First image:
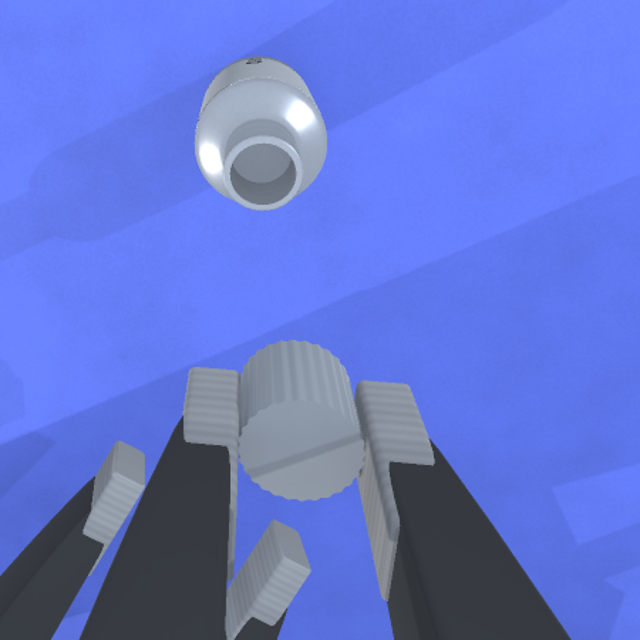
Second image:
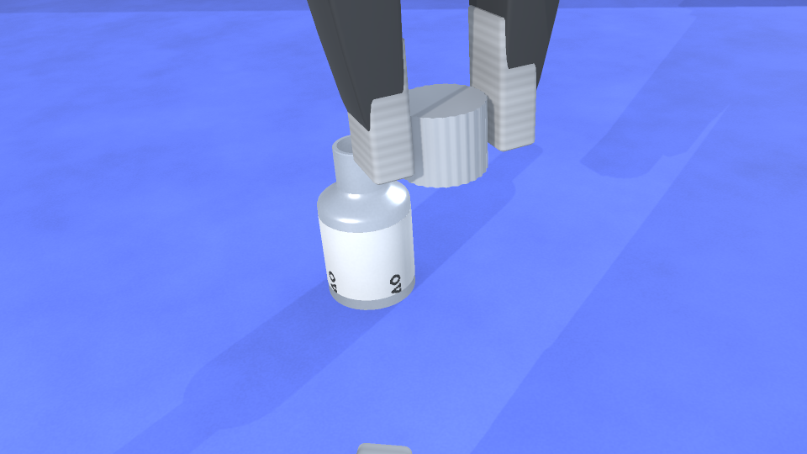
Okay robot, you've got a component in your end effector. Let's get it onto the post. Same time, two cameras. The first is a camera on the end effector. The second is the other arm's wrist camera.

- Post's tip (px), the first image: [262, 174]
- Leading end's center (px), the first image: [293, 386]
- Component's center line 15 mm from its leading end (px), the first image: [299, 442]
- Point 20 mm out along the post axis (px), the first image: [267, 216]
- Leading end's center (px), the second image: [442, 166]
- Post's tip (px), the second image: [357, 143]
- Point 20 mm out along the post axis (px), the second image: [351, 79]
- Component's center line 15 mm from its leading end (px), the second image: [440, 109]
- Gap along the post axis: 8.8 mm
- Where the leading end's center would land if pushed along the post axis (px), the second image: [443, 197]
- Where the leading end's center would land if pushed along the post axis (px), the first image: [290, 359]
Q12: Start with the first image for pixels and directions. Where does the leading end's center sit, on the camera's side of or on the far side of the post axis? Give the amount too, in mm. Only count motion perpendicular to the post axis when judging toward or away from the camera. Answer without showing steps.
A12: Far side, 42.9 mm
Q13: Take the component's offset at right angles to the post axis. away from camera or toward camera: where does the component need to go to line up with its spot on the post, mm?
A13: toward camera, 42.9 mm
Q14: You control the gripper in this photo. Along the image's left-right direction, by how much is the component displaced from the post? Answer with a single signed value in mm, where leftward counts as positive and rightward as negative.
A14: -1.4 mm
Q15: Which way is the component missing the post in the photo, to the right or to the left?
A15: It's missing it to the right.
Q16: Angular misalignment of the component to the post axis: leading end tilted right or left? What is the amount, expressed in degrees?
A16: Right, 1°
